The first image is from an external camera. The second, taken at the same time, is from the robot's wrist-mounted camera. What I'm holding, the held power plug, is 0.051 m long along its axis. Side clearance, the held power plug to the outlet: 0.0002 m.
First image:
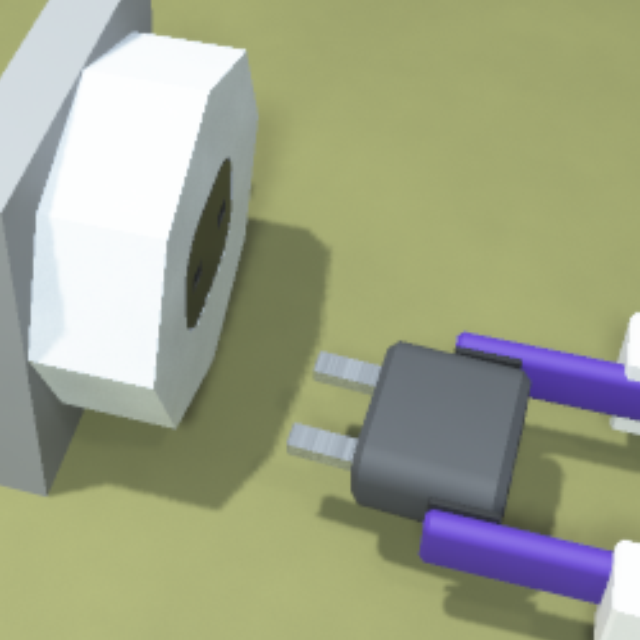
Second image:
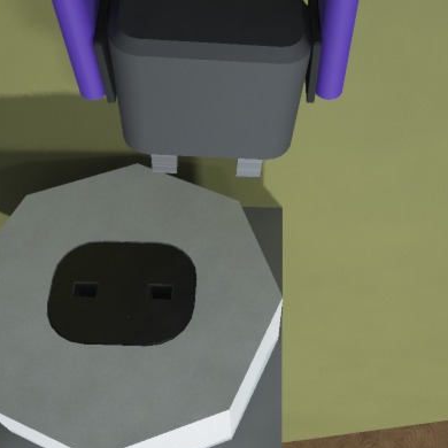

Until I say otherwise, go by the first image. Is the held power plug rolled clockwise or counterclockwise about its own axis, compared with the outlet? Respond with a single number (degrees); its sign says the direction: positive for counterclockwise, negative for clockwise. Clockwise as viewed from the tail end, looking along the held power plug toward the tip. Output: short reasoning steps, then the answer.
Across its tip, its midline runs from [285, 448] to [319, 355]
Matched to the outlet, that would run from [285, 447] to [319, 356]
So it's rolled about 2° counterclockwise
Final answer: 2
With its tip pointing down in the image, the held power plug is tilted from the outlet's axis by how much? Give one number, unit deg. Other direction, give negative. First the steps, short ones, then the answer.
Tip at [303, 400]
50 mm back along its center line: [511, 454]
If it were straight, that would be at [512, 447]
The difference has a component of 7.0 px down in the image
At about 4.4 px/mm, that's 7.0 / 4.4 = 1.6 mm
Its tail end leans asin(1.6 / 50) = 2° that way, so its tip points up in the image
Final answer: -2
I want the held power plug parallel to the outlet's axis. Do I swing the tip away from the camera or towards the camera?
Towards
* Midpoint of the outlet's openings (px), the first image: [210, 243]
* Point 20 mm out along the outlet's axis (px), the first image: [288, 258]
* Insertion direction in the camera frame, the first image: [-0.96, -0.17, 0.22]
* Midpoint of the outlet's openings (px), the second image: [122, 290]
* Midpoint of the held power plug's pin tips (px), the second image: [206, 169]
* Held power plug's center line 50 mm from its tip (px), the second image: [211, 17]
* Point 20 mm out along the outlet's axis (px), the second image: [109, 255]
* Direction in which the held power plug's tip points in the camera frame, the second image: [-0.07, 0.45, 0.89]
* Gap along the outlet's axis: 30.1 mm
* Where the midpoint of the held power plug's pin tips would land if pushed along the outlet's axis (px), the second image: [211, 231]
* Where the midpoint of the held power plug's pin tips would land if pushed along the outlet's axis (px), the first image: [183, 374]
